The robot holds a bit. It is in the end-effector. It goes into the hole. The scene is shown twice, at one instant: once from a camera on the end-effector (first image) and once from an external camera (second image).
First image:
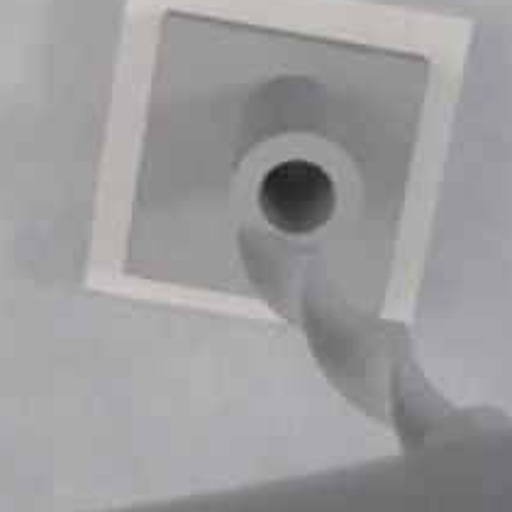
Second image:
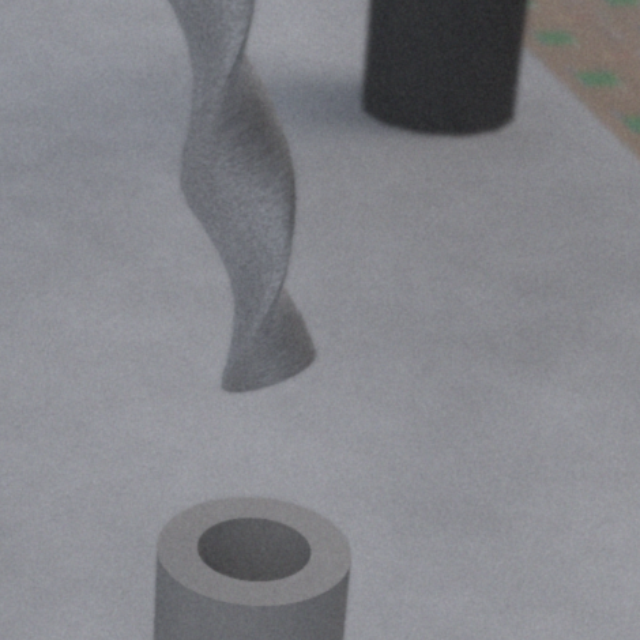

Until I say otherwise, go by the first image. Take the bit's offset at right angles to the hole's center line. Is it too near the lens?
No
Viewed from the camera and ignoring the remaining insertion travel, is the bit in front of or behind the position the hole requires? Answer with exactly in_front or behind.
behind
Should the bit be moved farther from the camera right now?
No
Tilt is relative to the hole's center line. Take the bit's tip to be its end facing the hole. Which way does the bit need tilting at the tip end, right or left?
Right
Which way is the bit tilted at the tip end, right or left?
Left
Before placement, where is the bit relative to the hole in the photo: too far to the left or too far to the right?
It's too far to the left.
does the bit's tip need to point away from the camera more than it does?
yes
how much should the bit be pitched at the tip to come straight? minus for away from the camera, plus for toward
-2°
